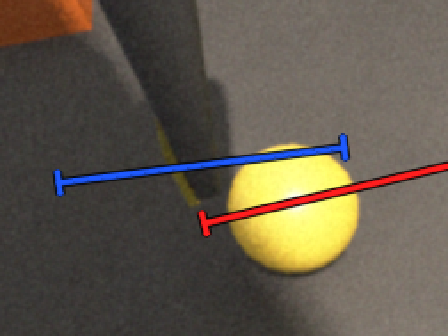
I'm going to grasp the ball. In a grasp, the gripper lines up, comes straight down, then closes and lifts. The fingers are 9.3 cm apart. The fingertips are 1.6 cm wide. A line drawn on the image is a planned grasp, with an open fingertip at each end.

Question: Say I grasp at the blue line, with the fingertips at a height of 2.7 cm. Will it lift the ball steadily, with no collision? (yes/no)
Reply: no
